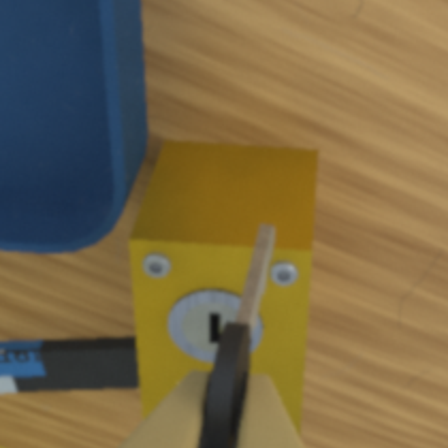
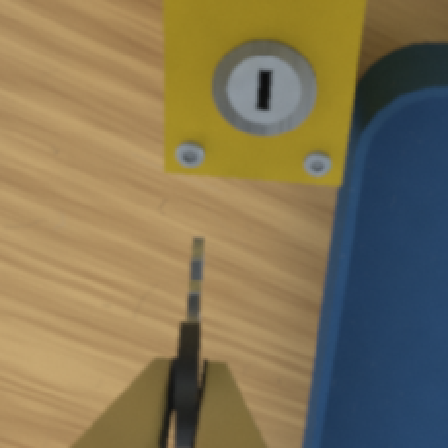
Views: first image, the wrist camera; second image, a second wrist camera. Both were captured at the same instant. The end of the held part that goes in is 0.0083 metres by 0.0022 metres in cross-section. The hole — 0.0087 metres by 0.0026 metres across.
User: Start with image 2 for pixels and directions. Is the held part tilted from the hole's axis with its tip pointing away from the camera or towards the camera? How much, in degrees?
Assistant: 0.9 degrees away
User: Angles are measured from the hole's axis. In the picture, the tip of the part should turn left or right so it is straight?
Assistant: right
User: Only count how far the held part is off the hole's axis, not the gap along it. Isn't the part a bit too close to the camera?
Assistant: No
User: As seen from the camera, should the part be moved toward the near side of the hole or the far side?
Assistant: near
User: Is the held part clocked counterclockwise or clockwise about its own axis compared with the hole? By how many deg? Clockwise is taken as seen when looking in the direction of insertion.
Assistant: 0.0 degrees
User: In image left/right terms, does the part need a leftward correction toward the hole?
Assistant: No
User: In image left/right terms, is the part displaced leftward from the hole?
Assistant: Yes
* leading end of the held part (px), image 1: (268, 233)
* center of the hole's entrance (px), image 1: (215, 328)
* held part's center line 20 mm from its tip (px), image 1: (251, 303)
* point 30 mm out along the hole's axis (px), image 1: (193, 437)
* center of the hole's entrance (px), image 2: (264, 90)
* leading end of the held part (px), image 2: (198, 241)
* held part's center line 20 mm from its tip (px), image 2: (193, 305)
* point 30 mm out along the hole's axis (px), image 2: (256, 171)
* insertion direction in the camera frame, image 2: [0.03, -0.54, 0.84]
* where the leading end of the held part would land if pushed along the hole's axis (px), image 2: (202, 219)
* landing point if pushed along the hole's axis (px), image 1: (271, 209)
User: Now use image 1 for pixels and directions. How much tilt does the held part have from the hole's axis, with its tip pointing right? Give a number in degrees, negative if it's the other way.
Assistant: 3.6
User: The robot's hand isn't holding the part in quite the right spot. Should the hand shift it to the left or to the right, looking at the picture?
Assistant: It should shift it to the left.
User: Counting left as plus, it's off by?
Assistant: -7.3 mm
